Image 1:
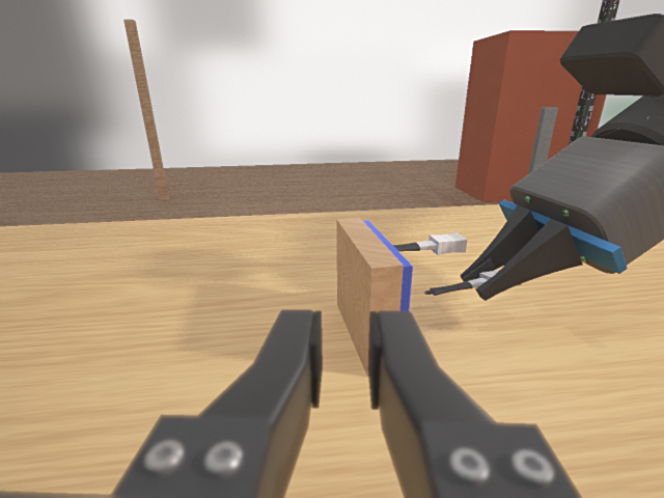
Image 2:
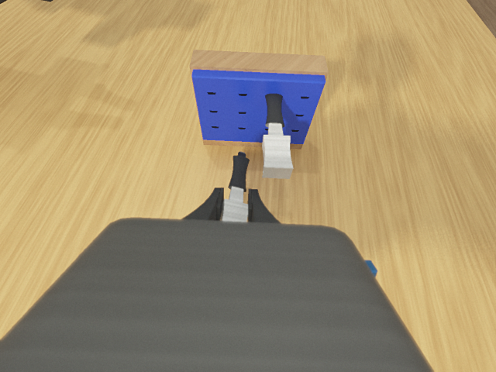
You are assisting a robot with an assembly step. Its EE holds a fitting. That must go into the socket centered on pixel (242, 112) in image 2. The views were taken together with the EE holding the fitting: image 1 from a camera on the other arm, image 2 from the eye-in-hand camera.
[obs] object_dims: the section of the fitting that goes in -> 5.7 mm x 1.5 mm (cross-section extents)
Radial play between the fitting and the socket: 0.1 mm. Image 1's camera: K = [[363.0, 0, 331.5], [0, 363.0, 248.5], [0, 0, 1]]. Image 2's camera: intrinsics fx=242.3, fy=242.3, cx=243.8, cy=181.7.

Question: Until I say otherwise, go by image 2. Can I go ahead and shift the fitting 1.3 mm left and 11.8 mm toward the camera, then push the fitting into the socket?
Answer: No. Tilt the fitting's tail end 3 degrees right and 7 degrees away from the camera, pivoting on its tip. Turn it 15 degrees counterclockwise, as seen from its tail end. Then make that move, and slide it straight in.
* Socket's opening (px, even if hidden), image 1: [391, 282]
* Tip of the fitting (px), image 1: [424, 293]
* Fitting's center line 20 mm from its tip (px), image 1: [452, 288]
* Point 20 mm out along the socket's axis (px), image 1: [419, 279]
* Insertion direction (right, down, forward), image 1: [-0.98, 0.09, -0.19]
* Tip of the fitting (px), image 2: [242, 152]
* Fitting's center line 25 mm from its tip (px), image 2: [238, 180]
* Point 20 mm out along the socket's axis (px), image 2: [241, 134]
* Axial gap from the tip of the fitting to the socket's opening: 25.3 mm
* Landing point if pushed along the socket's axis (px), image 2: [243, 125]
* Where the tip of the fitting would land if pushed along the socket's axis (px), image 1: [389, 297]
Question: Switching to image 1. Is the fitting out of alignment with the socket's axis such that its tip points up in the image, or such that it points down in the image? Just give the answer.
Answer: Down
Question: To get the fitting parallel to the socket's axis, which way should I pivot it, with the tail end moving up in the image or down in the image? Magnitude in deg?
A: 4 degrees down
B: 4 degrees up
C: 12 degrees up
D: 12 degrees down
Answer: A
